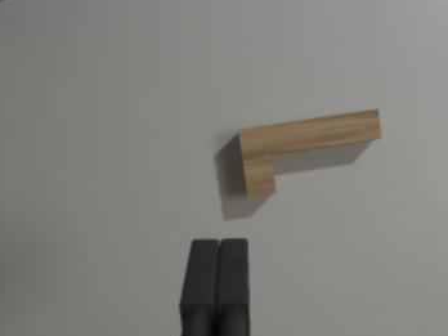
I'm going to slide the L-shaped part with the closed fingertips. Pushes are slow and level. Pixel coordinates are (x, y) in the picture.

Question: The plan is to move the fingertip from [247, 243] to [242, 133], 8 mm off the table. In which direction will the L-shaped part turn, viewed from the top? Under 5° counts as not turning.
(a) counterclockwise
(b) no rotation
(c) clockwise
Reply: c
